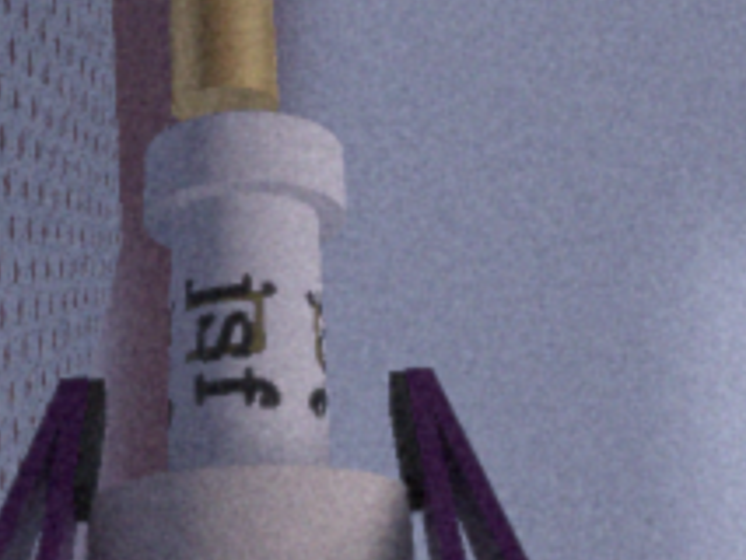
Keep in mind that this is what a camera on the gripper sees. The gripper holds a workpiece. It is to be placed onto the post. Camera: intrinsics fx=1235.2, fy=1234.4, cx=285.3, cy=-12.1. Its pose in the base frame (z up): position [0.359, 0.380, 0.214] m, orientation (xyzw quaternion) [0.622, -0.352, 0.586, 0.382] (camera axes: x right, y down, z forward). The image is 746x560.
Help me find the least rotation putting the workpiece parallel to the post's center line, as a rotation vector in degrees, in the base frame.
[1, 1, 6]

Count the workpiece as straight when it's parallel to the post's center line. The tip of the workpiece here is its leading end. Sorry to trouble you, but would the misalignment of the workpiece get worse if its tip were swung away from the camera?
Yes

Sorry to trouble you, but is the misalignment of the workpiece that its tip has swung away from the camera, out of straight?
Yes

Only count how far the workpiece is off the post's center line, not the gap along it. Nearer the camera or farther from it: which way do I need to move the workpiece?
Farther from it.

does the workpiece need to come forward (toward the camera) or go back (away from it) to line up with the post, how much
back, 3 mm

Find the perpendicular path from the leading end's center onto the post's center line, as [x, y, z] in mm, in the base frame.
[-0.2, -2.6, -2.0]

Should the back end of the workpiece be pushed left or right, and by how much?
Right, 1.5°

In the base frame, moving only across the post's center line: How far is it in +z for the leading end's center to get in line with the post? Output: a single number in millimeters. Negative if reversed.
-2

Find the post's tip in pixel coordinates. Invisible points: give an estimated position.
(225, 107)

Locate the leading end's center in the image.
(244, 154)

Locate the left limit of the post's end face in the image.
(171, 109)

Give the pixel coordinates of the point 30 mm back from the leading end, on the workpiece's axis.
(248, 426)

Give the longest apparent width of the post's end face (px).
107 px

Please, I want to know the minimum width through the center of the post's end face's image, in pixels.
40 px

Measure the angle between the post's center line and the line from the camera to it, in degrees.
68.0°

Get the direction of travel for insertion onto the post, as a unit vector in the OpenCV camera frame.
[-0.06, -0.89, 0.46]

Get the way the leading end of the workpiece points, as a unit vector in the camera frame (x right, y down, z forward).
[-0.03, -0.84, 0.55]

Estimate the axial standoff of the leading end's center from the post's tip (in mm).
7 mm

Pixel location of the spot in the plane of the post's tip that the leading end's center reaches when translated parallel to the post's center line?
(241, 98)
